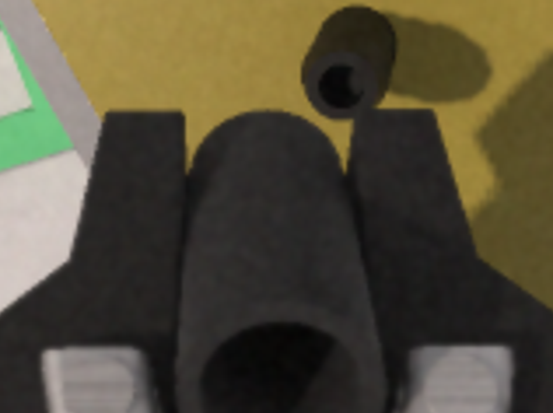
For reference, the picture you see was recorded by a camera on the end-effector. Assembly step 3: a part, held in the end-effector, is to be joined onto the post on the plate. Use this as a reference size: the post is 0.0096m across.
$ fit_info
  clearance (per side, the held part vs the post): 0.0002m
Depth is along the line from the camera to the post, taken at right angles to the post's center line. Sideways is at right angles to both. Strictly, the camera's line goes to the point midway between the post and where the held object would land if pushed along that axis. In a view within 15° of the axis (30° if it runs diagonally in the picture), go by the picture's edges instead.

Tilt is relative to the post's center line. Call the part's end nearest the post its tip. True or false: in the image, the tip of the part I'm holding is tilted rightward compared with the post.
False

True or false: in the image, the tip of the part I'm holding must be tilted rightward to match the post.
True

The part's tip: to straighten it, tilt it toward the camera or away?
Away, by 3°.

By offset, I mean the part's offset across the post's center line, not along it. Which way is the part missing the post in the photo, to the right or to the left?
It's missing it to the left.

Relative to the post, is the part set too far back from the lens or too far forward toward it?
Too far back from the lens, 2 mm.
